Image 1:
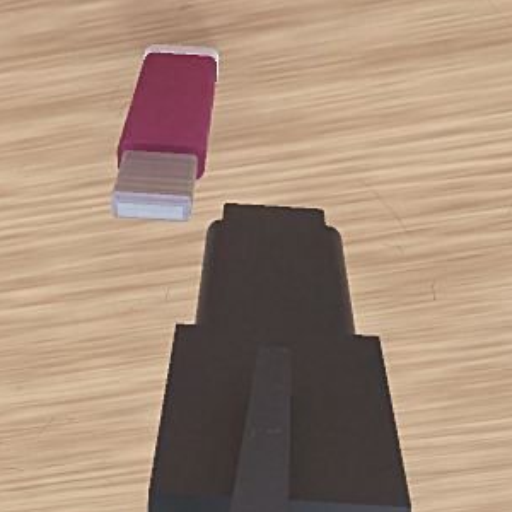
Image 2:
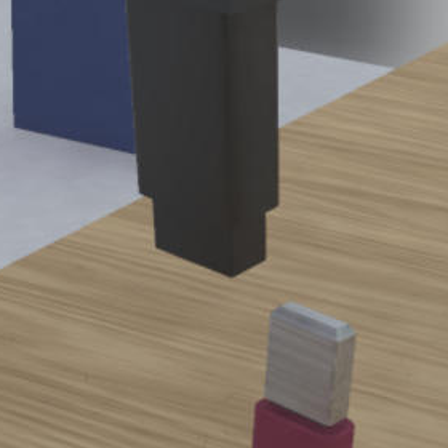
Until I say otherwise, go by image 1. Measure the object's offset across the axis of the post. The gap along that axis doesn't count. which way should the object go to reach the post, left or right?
left
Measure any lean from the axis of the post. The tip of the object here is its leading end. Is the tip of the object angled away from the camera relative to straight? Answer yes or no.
yes
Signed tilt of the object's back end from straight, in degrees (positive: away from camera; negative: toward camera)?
-7°
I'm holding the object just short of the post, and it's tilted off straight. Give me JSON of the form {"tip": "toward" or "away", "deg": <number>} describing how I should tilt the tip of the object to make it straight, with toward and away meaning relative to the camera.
{"tip": "toward", "deg": 7}
